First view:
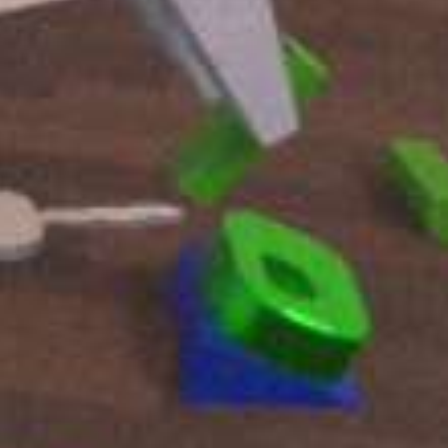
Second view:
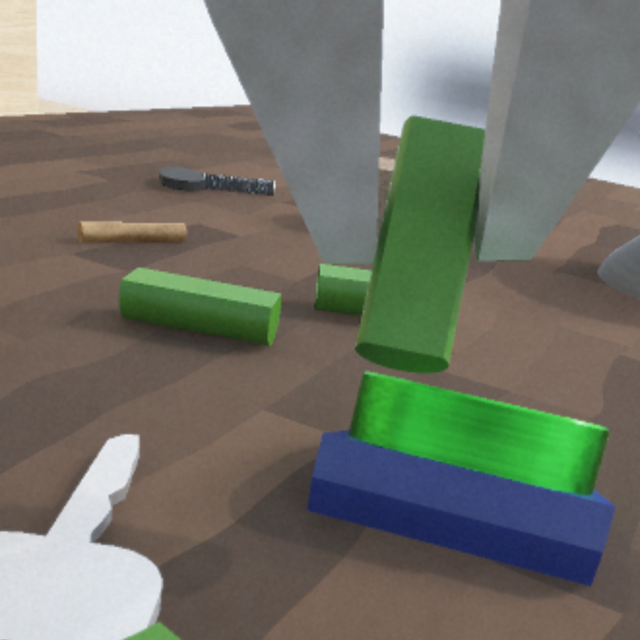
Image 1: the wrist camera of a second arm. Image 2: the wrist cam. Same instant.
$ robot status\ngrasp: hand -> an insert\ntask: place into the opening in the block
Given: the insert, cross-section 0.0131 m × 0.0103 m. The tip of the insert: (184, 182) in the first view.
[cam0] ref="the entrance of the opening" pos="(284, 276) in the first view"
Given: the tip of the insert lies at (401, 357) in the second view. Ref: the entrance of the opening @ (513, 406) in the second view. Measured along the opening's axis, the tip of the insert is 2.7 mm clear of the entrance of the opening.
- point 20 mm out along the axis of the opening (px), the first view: (337, 186)
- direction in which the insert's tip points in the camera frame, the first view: [-0.66, 0.73, 0.17]
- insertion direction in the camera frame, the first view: [-0.46, 0.83, 0.31]
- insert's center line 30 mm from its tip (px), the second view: (442, 158)
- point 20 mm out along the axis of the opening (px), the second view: (545, 281)
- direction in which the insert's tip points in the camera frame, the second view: [-0.21, 0.97, -0.15]
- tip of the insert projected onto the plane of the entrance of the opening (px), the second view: (396, 377)
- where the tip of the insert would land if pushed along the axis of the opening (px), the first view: (178, 194)

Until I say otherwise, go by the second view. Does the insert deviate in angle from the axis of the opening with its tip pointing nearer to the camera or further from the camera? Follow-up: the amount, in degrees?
nearer, 15 deg

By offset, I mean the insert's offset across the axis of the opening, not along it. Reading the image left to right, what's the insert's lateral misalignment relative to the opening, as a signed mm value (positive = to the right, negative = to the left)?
-17.6 mm

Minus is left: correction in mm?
17.6 mm

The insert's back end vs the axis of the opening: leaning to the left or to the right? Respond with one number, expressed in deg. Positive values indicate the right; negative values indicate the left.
-3

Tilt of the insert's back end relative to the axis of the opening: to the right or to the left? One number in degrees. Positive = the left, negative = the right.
3

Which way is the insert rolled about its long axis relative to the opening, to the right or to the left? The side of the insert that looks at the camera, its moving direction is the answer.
right

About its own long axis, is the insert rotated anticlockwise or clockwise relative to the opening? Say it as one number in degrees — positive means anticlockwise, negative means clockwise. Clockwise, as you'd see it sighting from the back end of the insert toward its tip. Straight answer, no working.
8

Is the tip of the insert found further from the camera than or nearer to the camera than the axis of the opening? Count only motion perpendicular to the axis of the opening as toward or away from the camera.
nearer

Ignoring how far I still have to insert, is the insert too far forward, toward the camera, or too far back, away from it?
It's too far forward.

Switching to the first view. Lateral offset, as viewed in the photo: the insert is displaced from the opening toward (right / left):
Left

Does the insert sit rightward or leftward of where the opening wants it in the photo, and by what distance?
Leftward, 24.8 mm
